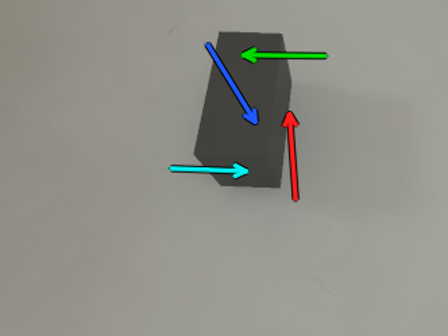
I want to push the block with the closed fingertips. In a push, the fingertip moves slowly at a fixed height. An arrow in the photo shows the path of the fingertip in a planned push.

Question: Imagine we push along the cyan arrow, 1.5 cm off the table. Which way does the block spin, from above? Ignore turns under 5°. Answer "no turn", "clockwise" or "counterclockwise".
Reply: counterclockwise
